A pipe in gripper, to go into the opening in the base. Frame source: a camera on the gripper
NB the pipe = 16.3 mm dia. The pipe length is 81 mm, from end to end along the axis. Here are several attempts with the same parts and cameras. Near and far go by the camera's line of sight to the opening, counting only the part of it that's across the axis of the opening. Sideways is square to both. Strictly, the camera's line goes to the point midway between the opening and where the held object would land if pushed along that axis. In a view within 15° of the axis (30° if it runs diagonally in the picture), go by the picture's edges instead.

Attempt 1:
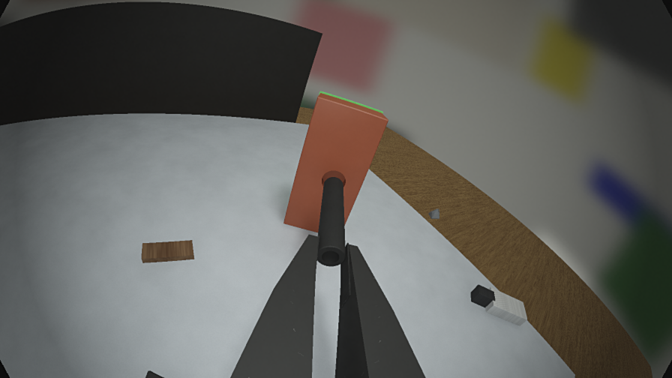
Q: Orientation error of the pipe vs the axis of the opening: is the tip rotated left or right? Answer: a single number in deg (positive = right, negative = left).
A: 0
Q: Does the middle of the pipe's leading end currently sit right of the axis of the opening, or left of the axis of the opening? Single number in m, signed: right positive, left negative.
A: 0.0000
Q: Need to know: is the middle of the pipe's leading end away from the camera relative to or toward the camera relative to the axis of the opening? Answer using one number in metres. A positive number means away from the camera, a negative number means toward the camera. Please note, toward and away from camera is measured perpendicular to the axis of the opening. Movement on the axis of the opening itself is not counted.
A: 0.0000
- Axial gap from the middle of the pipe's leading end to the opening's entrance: 0.0077 m

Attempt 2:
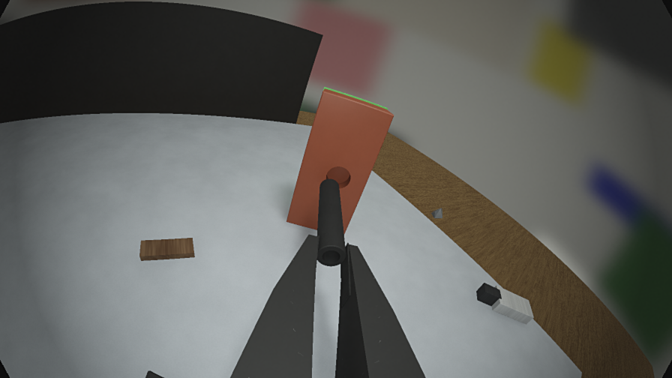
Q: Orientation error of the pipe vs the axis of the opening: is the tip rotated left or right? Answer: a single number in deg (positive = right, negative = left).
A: -2
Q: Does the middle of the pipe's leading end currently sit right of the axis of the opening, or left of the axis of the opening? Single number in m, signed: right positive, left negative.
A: -0.0072
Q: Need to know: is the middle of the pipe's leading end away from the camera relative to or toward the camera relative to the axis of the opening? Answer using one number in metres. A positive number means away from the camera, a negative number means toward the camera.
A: 0.0064
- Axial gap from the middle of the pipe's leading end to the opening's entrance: 0.0057 m

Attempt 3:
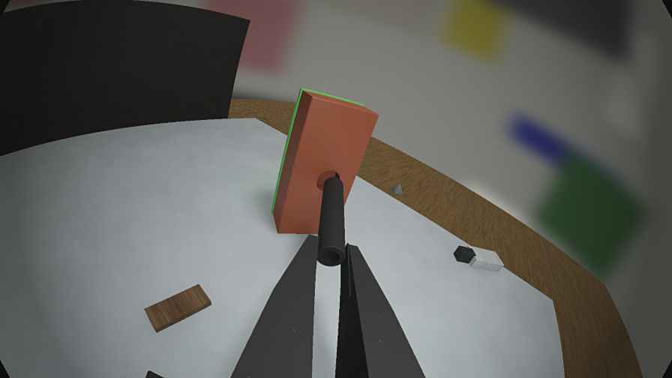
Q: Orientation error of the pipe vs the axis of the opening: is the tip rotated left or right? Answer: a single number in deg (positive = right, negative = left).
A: 16
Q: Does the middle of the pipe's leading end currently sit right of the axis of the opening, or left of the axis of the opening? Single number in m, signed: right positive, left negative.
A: 0.0014
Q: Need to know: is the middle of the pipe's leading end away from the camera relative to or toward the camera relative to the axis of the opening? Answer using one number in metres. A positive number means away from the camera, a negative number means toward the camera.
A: 0.0026
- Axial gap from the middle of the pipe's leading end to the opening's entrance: 0.0056 m

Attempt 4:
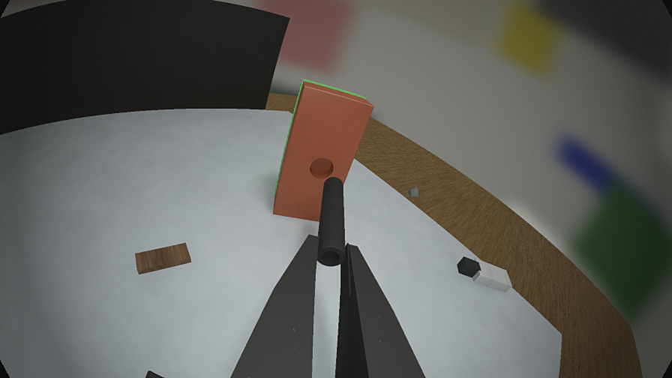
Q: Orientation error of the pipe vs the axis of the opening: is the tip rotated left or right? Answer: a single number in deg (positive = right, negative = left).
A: 8
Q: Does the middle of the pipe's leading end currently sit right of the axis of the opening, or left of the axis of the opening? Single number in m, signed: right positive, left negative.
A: 0.0066
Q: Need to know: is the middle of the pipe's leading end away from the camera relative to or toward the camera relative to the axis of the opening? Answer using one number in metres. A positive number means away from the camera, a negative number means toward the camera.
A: 0.0092
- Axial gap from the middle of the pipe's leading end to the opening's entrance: 0.0164 m

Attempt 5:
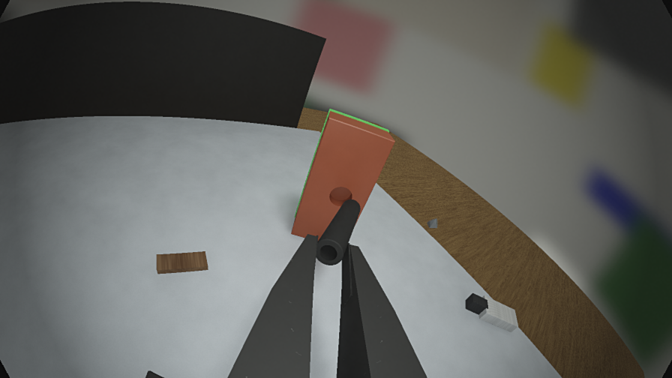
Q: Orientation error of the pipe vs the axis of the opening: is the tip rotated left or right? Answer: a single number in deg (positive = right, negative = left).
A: 11
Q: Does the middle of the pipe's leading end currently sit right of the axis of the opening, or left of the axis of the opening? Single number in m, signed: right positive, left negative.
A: 0.0085
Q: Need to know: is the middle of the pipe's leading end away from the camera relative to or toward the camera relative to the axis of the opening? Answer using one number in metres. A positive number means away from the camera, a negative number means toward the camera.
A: 0.0029
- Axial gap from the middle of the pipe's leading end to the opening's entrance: 0.0152 m

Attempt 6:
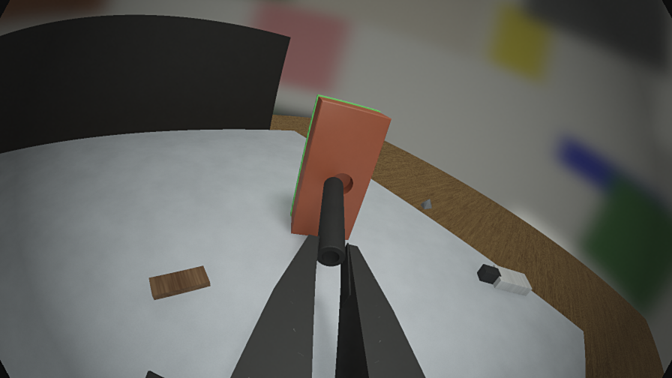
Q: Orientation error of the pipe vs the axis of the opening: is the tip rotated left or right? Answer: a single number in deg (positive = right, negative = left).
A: 9
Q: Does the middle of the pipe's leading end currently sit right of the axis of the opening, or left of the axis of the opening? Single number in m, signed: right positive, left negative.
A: -0.0066
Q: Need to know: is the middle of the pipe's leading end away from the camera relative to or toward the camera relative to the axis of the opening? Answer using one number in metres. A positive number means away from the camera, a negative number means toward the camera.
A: -0.0037
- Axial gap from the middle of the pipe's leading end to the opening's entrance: 0.0045 m

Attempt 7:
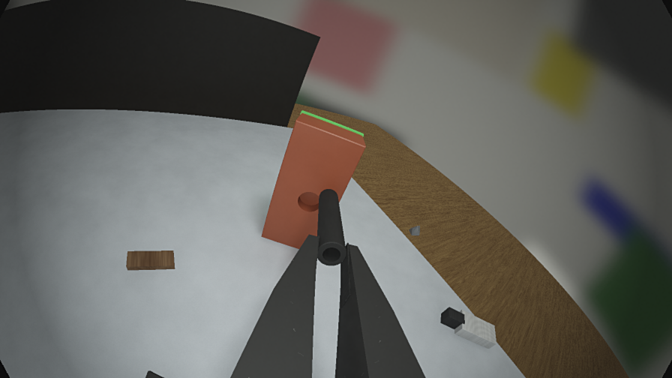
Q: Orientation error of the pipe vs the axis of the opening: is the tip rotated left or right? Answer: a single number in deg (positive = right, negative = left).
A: -2
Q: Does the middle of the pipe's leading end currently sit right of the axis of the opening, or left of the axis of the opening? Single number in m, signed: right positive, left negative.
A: 0.0159
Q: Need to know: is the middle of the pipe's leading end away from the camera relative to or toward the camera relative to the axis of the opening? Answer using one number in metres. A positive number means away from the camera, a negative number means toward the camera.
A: -0.0089
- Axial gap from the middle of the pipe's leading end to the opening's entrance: 0.0029 m

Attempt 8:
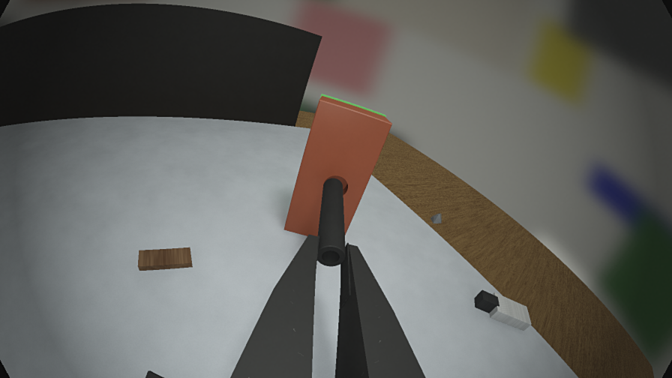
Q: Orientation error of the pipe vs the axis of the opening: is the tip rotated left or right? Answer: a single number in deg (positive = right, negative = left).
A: 0
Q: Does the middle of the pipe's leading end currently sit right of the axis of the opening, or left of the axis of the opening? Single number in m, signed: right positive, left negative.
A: -0.0022
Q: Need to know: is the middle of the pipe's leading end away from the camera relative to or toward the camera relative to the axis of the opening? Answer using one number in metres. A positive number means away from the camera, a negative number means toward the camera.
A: -0.0003
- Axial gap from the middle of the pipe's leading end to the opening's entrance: 0.0007 m
